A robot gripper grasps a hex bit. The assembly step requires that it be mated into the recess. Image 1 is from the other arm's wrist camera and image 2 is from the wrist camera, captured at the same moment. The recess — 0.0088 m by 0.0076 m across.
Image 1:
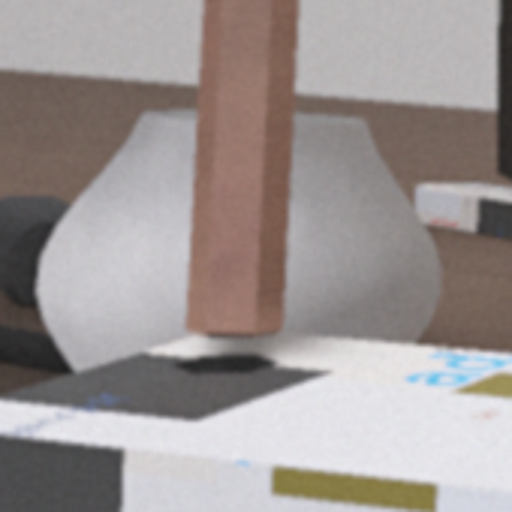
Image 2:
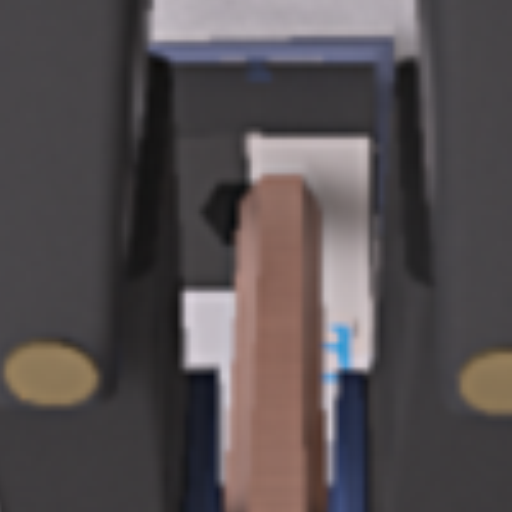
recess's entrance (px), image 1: (225, 363)
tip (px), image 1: (234, 334)
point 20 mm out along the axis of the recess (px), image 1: (234, 120)
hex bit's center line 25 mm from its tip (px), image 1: (249, 36)
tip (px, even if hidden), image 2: (281, 203)
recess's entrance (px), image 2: (242, 213)
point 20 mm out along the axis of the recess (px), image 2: (217, 319)
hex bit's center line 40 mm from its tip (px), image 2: (277, 430)
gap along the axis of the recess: 1.5 mm
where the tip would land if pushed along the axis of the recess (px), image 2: (282, 196)
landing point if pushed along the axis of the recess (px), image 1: (233, 352)
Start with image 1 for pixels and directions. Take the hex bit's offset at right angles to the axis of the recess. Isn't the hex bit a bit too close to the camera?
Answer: No
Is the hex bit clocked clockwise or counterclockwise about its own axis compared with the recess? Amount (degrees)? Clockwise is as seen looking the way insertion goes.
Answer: clockwise, 3°
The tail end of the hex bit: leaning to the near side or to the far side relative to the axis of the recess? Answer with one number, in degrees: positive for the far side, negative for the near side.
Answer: 5
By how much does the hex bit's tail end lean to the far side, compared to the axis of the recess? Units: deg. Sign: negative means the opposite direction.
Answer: 5
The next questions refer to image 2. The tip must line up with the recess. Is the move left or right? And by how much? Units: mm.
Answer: left, 3.6 mm
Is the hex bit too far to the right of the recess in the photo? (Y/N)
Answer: Y
